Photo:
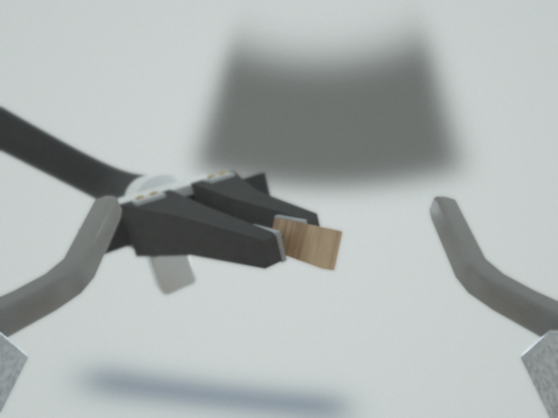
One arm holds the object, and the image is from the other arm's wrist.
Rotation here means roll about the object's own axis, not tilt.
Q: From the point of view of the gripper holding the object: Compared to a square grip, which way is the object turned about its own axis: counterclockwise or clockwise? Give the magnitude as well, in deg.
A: 30° counterclockwise
